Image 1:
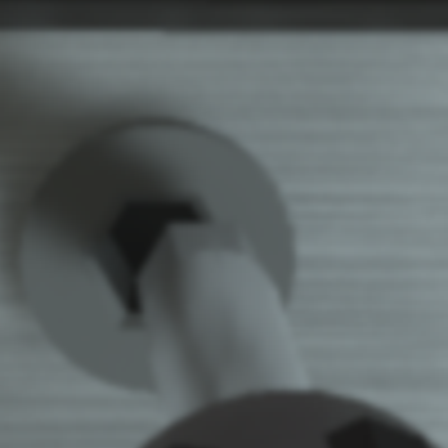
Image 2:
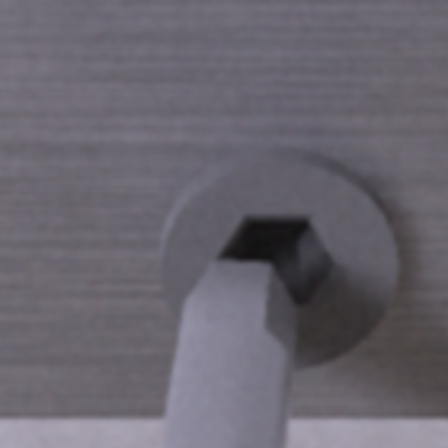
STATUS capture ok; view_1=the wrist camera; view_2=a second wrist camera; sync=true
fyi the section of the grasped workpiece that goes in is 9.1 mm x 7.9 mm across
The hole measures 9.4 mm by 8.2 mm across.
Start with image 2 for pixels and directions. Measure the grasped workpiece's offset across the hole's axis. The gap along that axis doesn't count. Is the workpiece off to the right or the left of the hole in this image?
The left
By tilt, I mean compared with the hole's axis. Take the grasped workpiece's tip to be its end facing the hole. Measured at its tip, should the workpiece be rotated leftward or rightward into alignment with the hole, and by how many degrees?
Leftward, 6°
